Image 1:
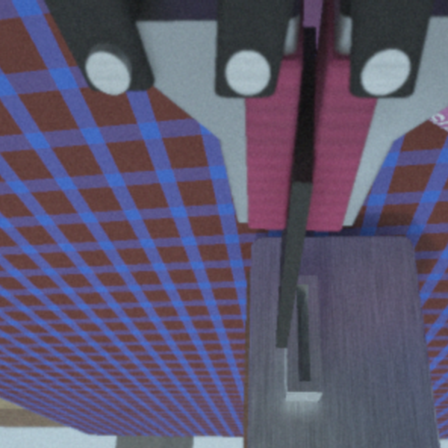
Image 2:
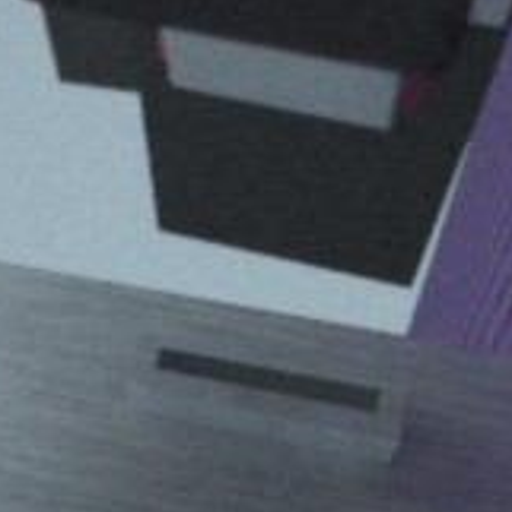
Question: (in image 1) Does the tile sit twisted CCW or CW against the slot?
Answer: It sits twisted 3° CW.

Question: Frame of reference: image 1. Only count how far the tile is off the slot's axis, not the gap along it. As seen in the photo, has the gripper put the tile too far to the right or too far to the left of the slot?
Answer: It has put it too far to the left.

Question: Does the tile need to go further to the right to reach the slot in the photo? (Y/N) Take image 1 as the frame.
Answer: Y

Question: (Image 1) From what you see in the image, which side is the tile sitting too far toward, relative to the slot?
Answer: The left
